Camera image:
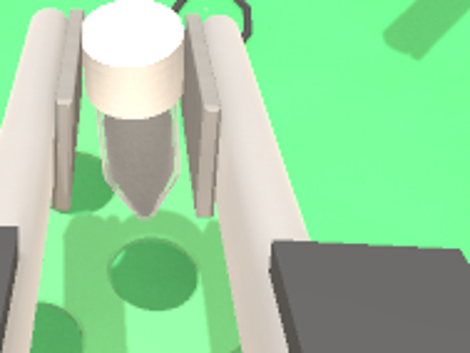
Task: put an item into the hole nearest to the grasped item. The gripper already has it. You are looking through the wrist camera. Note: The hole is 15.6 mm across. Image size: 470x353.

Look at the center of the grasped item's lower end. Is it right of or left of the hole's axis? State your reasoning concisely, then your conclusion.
Tip at [145, 213], hole at [154, 271]
Gap along the axis ≈ 8.0 mm
Pushed straight in, it lands at [142, 240]
Its miss has a component of 14.3 px left
Scale that way ≈ 5.58 px/mm
Offset = 14.3 / 5.58 = 2.6 mm
Answer: left
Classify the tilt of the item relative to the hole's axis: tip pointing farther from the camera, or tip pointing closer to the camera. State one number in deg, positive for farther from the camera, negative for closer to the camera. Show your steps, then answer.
If it were straight, the item would be seen about 38° from end-on
It's seen about 40° from end-on
Its upper end leans 40 - 38 = 2° farther from the camera, so its tip points closer to the camera
Answer: -2
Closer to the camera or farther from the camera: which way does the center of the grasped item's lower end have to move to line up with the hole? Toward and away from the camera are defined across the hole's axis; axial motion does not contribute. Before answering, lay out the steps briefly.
Tip at [145, 213], hole at [154, 271]
Gap along the axis ≈ 8.0 mm
Pushed straight in, it lands at [142, 240]
Its miss has a component of 28.8 px farther from the camera
Scale that way ≈ 4.56 px/mm
Offset = 28.8 / 4.56 = 6.3 mm
Answer: closer
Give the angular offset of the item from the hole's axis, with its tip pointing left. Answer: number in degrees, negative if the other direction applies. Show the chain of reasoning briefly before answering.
Tip at [145, 213]
30 mm back along its center line: [135, 92]
If it were straight, that would be at [155, 96]
The difference has a component of 19.8 px left
At about 6.31 px/mm, that's 19.8 / 6.31 = 3.1 mm
Its upper end leans asin(3.1 / 30) = 6° that way, so its tip points right
Answer: -6
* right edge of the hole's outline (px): [198, 276]
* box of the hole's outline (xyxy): [110, 235, 198, 308]
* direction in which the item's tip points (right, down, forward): [0.11, 0.75, 0.65]
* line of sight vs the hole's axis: 35 deg
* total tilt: 6 deg
